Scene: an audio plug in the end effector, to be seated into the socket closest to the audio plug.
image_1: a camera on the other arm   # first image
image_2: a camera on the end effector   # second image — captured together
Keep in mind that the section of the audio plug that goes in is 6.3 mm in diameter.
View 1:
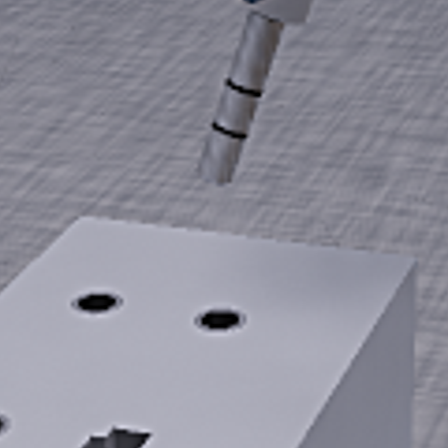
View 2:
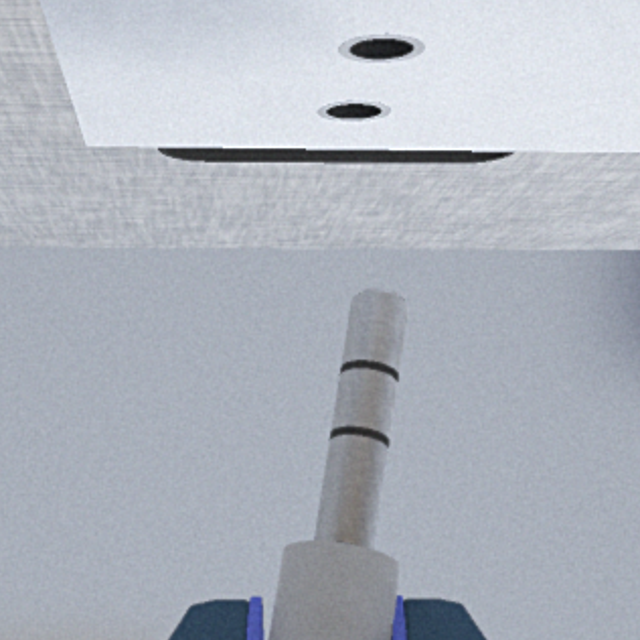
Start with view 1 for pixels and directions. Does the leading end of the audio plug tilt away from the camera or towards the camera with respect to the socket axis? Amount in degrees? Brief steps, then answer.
If it were straight, the audio plug would be seen about 68° from end-on
It's seen about 72° from end-on
Its back end leans 72 - 68 = 4° away from the camera, so its leading end points towards the camera
Answer: Towards, 4°
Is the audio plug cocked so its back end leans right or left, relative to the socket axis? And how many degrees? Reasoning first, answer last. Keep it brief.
Leading end at [212, 180]
30 mm back along its center line: [270, 9]
If it were straight, that would be at [204, 2]
The difference has a component of 65.6 px right
At about 6.22 px/mm, that's 65.6 / 6.22 = 10.5 mm
Its back end leans asin(10.5 / 30) = 20° that way, so its leading end points left
Answer: Right, 20°
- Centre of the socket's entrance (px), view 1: [220, 320]
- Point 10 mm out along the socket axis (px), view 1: [217, 268]
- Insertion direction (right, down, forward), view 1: [0.03, 0.82, 0.58]
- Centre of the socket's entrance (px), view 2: [381, 48]
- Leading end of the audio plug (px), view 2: [381, 297]
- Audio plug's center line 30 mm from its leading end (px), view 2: [341, 559]
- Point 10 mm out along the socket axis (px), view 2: [381, 143]
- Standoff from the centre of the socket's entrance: 26.4 mm
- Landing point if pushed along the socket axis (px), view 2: [380, 49]
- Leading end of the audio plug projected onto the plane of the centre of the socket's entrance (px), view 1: [219, 319]
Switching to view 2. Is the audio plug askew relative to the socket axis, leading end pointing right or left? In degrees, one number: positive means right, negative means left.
8
